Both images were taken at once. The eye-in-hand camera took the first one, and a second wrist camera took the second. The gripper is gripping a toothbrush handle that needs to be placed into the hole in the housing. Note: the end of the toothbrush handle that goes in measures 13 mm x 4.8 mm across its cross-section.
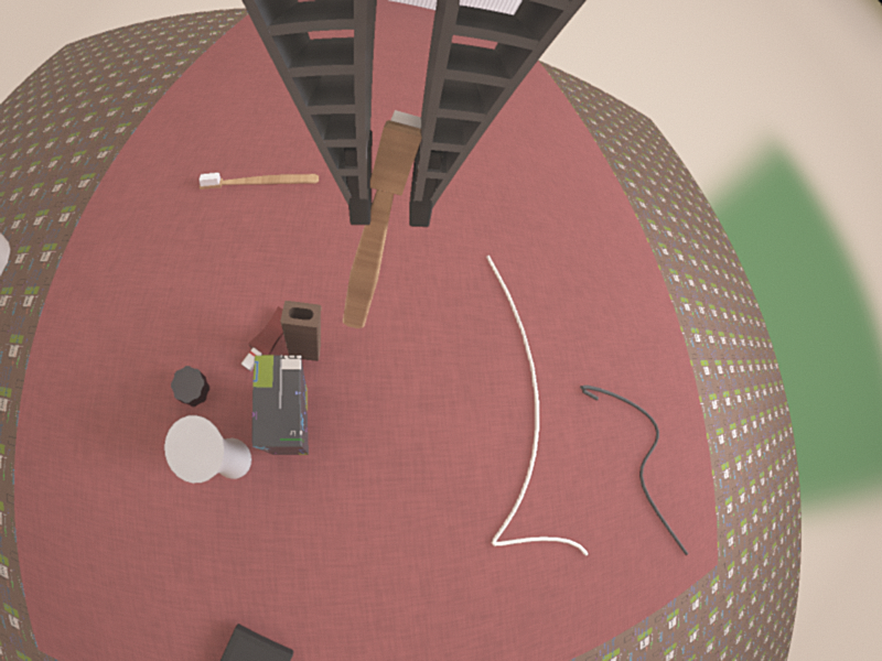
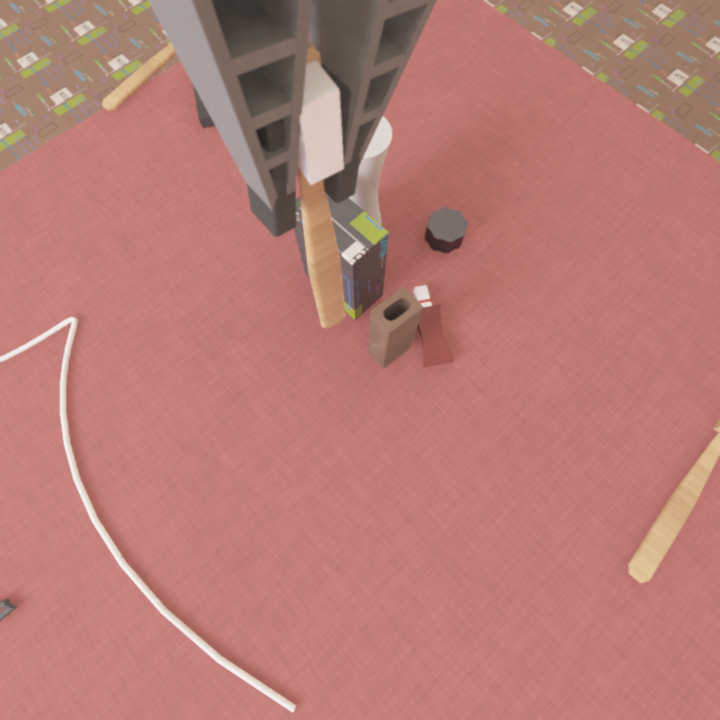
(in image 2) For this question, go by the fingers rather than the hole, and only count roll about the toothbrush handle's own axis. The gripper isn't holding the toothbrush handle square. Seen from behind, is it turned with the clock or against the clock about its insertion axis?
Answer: It's turned with the clock.
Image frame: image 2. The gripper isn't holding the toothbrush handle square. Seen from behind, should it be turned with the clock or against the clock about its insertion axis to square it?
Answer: It should be turned against the clock.
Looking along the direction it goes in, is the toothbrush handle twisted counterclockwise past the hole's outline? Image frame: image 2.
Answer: No.
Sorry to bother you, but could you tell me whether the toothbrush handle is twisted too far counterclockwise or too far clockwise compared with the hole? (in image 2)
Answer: Clockwise
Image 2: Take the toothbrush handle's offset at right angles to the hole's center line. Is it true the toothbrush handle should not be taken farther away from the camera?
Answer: No
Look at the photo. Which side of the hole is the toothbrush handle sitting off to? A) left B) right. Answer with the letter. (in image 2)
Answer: A
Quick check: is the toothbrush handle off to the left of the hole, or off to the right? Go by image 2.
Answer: It's off to the left.
